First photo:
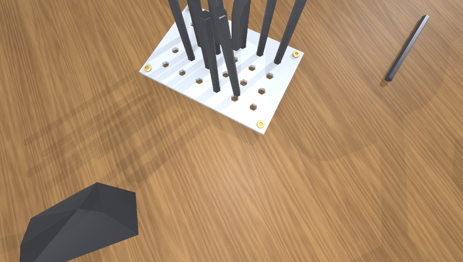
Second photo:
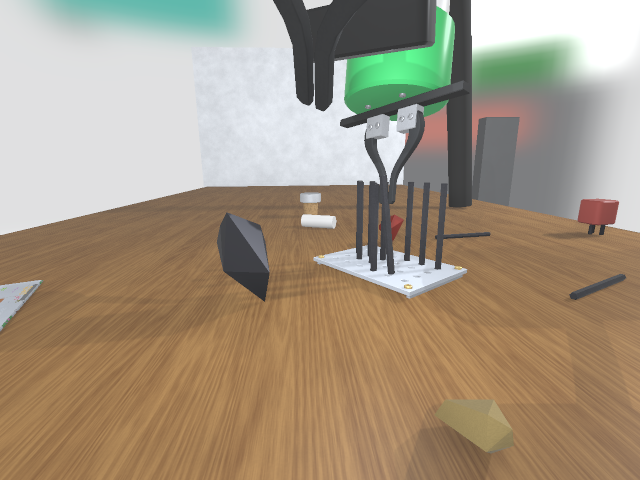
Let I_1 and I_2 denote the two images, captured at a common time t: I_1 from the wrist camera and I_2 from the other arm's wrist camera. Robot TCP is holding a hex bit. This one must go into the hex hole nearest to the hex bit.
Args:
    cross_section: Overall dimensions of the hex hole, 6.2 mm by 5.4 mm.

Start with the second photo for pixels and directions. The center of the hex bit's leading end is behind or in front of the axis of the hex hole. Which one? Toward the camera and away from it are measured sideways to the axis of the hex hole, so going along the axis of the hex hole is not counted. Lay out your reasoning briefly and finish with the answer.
The second photo: bottom at x=391, y=273, hex hole at x=388, y=275
The first photo: bottom at x=237, y=93, hex hole at x=234, y=97
Let g be the gap along the axis, d the offset away from the second photo's camera, and s the offset to the right in the second photo
s ≈ 2.5 mm
In the second photo it looks 1.3 mm out along the axis: 0.94 g + 0.33 d = 1.3
In the first photo it looks 3.2 mm out along the axis: 0.4 g + 0.89 d + 0.22 s = 3.2
Solving: g = 0.4 mm, d = 2.8 mm
Answer: Behind

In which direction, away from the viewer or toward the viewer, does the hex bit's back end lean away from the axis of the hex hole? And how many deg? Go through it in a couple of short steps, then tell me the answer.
If it were straight, the hex bit would be seen about 71° from end-on
It's seen about 72° from end-on
Its back end leans 72 - 71 = 1° away from the viewer, so its bottom points toward the viewer
Answer: Away, 1°

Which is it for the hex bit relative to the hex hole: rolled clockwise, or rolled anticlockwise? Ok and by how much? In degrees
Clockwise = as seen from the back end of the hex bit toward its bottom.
Unclear from this view: probably between 18° clockwise and 16° anticlockwise. I'd look again from closer, or from another side.

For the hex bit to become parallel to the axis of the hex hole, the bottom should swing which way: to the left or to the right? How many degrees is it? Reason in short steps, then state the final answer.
Bottom at x=391, y=273
50 mm back along its center line: x=386, y=213
If it were straight, that would be at x=394, y=213
The difference has a component of 7.6 px to the left
At about 1.29 px/mm, that's 7.6 / 1.29 = 5.9 mm
Its back end leans asin(5.9 / 50) = 7° that way, so its bottom points to the right
Answer: Left, 7°
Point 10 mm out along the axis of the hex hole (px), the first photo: x=235, y=92
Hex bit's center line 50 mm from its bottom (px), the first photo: x=229, y=56
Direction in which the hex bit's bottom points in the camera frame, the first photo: [0.12, 0.24, 0.96]
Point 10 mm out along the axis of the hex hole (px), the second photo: x=388, y=263
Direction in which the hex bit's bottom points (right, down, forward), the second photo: [0.12, 0.97, 0.19]
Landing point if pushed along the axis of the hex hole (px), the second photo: x=391, y=274
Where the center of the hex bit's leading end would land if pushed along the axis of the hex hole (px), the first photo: x=237, y=94

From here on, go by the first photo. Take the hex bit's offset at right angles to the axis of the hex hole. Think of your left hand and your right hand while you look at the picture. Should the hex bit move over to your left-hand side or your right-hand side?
It should move over to the left-hand side.
